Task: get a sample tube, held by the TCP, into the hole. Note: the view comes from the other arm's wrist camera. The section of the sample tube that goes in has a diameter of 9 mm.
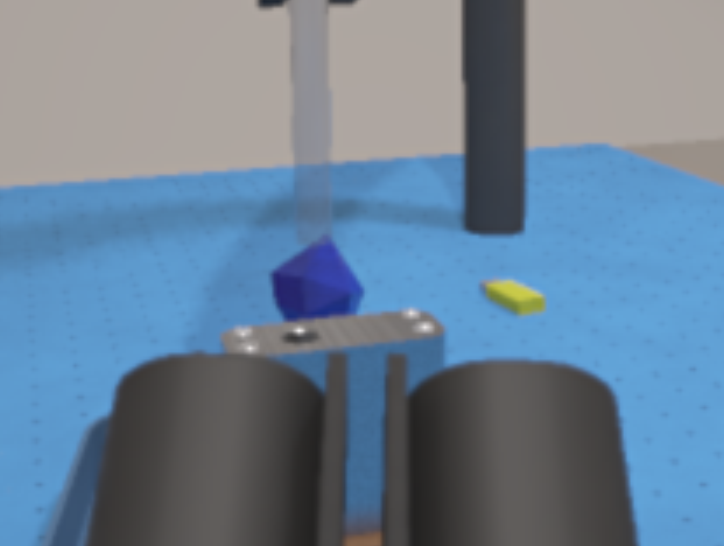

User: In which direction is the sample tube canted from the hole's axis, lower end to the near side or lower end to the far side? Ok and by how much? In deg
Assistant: 0°
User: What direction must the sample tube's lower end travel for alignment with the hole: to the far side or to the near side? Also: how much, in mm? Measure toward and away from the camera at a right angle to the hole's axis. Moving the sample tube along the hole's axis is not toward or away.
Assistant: Unclear from this view: somewhere between 6.0 mm to the near side and 5.0 mm to the far side. A closer look or another angle would help.
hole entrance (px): (300, 336)
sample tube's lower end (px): (313, 241)
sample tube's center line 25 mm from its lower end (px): (311, 140)
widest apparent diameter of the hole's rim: 39 px
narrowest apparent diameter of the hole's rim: 14 px
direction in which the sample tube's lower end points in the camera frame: [0.01, 0.98, 0.20]
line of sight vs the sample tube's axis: 74°
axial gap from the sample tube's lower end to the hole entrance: 23.1 mm
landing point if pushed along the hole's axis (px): (315, 331)
